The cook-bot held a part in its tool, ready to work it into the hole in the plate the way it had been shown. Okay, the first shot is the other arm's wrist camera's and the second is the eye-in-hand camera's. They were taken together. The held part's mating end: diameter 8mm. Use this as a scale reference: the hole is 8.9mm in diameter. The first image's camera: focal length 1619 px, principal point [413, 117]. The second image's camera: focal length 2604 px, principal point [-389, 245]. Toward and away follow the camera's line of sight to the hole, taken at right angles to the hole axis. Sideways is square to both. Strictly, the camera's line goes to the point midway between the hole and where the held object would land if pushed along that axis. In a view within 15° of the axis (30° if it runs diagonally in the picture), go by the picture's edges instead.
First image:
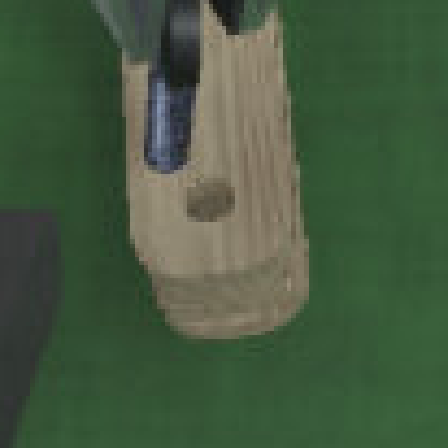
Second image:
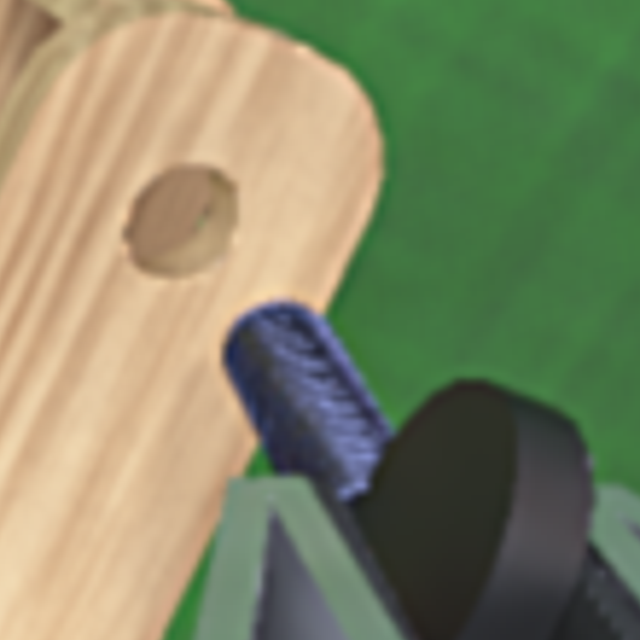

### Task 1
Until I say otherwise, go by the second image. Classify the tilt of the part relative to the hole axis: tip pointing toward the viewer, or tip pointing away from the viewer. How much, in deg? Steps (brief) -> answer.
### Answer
Tip at [276, 348]
30 mm back along its center line: [385, 550]
If it were straight, that would be at [512, 547]
The difference has a component of 80.1 px toward the viewer
At about 13.21 px/mm, that's 80.1 / 13.21 = 6.1 mm
Its back end leans asin(6.1 / 30) = 12° that way, so its tip points away from the viewer
Final answer: away, 12°
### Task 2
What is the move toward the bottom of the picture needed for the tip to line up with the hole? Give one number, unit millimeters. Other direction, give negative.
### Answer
-2.6
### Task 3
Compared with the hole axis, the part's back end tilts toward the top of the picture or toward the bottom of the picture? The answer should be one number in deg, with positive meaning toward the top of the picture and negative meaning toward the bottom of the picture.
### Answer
-9
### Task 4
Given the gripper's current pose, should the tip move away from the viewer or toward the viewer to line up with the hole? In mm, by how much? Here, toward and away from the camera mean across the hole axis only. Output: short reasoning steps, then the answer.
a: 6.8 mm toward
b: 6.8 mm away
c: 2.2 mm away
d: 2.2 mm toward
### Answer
The second image: tip at [276, 348], hole at [184, 224]
The first image: tip at [166, 156], hole at [208, 199]
Let g be the gap along the axis, d the offset away from the second image's camera, and s the offset downward in the second image
s ≈ 2.6 mm
In the second image it looks 10.4 mm out along the axis: 0.55 g + 0.84 d - 0.01 s = 10.4
In the first image it looks -4.6 mm across the axis (right is positive): -0.87 d + 0.49 s = -4.6
Solving: g = 8.6 mm, d = 6.8 mm
Final answer: a
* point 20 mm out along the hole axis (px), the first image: [188, 138]
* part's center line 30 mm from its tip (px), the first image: [176, 38]
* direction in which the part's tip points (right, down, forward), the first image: [-0.17, 0.64, 0.75]
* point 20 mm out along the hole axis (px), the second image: [318, 333]
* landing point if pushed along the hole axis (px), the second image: [221, 302]
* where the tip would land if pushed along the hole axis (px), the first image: [175, 182]
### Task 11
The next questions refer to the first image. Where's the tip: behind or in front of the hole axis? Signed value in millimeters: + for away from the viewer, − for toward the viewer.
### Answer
5.6
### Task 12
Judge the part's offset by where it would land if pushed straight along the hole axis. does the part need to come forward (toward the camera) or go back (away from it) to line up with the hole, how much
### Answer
forward, 5.6 mm
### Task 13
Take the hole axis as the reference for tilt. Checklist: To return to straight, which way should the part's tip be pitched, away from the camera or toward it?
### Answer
The tip should be pitched 2° away from the camera.
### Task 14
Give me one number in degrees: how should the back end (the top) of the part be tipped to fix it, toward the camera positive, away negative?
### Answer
+2°
